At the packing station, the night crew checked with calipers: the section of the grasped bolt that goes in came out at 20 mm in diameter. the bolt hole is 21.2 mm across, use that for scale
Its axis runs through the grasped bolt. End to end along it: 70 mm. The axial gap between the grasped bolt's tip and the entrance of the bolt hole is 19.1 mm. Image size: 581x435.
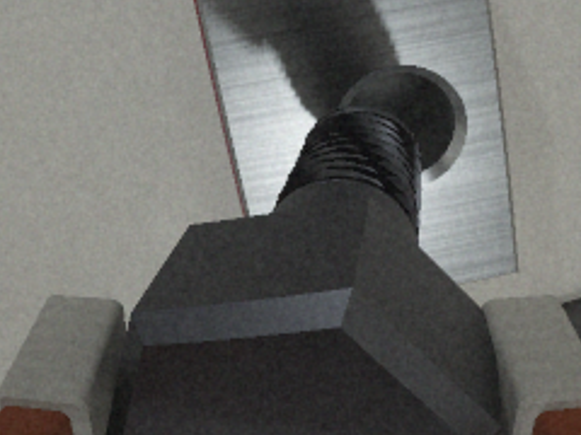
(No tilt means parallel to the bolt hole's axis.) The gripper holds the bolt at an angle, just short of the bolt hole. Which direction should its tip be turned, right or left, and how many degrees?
Left, 8.6 degrees

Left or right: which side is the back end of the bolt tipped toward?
Left

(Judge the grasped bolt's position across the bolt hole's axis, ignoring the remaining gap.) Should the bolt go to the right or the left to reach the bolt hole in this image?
The right

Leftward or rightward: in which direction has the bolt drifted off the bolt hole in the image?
Leftward

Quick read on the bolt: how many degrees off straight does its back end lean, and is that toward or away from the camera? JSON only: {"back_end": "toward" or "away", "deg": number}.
{"back_end": "toward", "deg": 3.0}

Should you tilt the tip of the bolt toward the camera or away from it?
toward

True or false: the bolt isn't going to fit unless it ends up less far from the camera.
False

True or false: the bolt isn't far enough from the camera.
True

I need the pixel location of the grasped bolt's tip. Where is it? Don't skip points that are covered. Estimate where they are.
[361, 161]

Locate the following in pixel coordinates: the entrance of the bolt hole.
[401, 129]

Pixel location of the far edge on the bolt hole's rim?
[414, 179]

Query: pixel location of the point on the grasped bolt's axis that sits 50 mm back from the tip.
[318, 336]

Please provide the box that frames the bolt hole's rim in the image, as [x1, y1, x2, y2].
[344, 75, 457, 181]

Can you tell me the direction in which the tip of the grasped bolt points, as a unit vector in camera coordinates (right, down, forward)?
[0.16, -0.20, 0.97]

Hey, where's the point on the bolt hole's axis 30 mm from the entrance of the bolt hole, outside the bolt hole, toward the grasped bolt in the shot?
[425, 198]

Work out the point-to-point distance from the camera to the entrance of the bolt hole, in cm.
14.6 cm

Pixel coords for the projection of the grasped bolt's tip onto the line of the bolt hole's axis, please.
[415, 170]

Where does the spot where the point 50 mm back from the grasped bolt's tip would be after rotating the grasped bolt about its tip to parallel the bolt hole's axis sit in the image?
[394, 342]

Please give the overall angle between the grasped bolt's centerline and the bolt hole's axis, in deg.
9.1 degrees
